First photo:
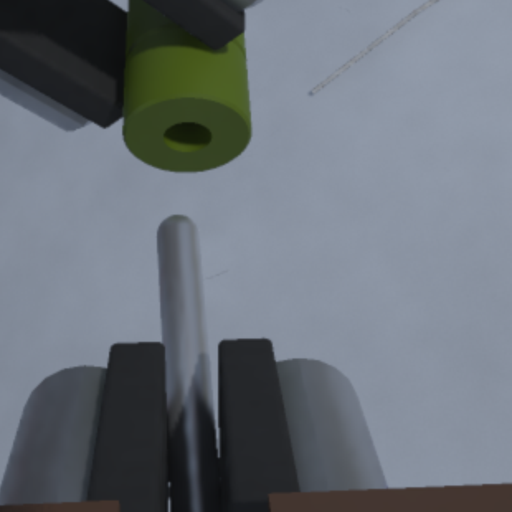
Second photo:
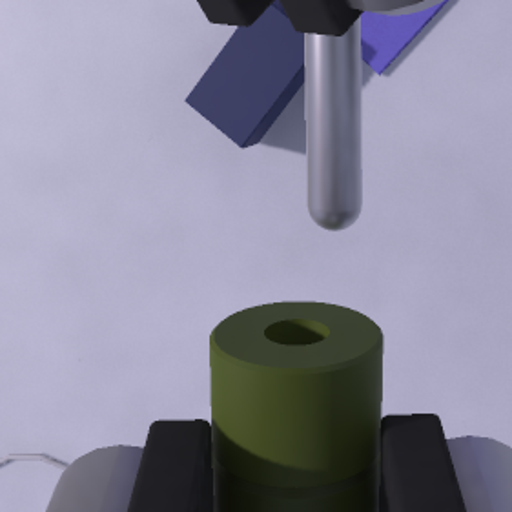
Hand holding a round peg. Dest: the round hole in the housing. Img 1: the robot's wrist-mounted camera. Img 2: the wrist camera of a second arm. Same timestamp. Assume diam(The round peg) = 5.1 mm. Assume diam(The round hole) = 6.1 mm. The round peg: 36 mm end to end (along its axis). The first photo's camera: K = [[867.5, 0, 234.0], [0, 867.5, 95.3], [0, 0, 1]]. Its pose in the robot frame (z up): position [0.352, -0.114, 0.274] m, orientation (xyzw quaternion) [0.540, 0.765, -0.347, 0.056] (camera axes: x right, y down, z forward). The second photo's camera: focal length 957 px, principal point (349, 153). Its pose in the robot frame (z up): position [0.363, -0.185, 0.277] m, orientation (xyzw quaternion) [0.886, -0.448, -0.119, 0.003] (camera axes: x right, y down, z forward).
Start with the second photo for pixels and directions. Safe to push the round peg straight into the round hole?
No. Swing the round peg's rear end 3° nearer to the camera, pivoting on its tip. Shift the round peg 3.5 mm to the left and 1.5 mm nearer to the camera. Then slide it straight in.
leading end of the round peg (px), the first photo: (176, 217)
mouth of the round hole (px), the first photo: (187, 137)
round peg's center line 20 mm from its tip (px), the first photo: (187, 380)
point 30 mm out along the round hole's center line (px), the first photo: (191, 369)
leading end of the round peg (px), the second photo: (335, 229)
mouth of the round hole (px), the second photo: (296, 331)
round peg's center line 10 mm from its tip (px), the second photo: (333, 122)
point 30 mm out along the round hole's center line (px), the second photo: (296, 7)
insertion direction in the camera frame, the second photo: [-0.01, 0.98, 0.22]
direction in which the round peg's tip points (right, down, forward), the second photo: [0.01, 0.99, 0.17]
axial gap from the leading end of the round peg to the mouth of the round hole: 9.5 mm
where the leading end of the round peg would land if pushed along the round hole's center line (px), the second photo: (334, 325)
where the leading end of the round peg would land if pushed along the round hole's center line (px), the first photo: (176, 154)
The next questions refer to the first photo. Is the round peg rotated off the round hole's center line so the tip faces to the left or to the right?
left
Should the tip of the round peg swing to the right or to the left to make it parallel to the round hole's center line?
right
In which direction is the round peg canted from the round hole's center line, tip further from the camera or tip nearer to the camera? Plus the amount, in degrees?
2° nearer
